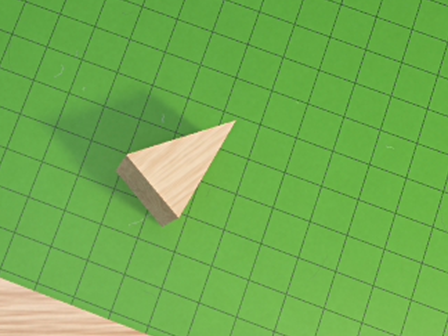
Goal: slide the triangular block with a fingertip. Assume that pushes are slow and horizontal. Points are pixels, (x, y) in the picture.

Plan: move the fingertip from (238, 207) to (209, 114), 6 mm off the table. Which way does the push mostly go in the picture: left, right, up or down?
up

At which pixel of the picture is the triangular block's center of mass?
(171, 171)

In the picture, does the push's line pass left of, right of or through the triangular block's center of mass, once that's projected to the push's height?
Right of it

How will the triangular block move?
It slides, and turns counterclockwise by about 25° (seen from above).
